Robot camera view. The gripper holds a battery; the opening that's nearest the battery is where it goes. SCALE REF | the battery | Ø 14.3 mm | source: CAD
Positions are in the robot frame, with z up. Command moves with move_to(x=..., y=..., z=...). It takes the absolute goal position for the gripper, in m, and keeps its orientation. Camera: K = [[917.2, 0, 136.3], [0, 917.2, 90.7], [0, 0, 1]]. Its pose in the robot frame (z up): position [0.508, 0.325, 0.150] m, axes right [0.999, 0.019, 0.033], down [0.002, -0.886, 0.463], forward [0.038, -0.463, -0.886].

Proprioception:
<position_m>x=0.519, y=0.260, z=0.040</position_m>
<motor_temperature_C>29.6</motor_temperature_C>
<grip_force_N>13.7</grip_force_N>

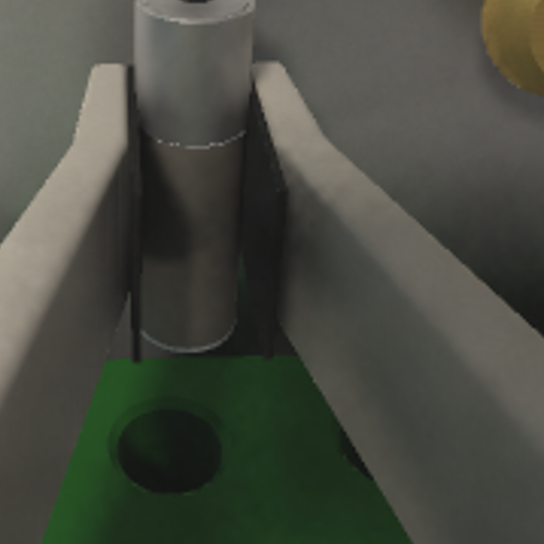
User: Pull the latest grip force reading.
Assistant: 13.7 N

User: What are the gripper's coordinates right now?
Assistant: x=0.519, y=0.260, z=0.040

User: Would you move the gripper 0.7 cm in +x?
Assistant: move_to(x=0.526, y=0.260, z=0.040)

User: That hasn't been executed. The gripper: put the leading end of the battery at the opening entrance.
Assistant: move_to(x=0.517, y=0.238, z=0.043)
